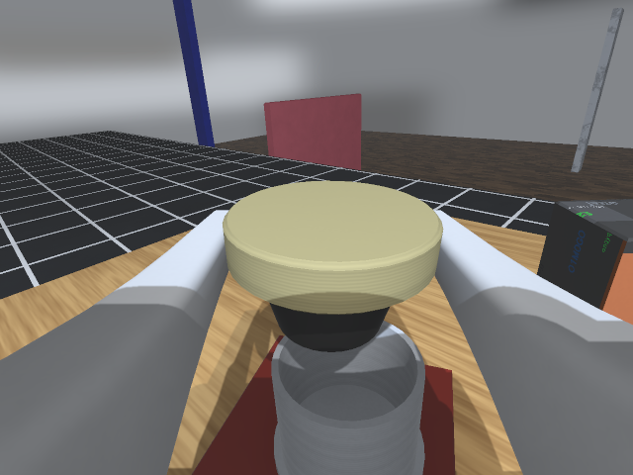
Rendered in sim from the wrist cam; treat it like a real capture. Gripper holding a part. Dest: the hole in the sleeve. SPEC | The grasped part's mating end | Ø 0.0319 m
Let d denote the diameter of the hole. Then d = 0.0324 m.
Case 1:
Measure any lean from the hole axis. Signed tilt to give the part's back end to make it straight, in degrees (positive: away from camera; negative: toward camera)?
+2°

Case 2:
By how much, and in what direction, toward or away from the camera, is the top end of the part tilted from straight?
2° toward the camera

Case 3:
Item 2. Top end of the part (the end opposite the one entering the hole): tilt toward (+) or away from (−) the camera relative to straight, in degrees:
2°

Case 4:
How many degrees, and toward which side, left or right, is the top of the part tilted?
3 degrees, right

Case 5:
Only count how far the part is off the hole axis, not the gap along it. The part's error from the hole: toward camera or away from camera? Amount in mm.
Away from camera, 6.1 mm.

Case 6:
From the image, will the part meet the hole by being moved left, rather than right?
No

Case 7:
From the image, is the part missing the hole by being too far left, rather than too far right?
Yes

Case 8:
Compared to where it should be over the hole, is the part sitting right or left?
left
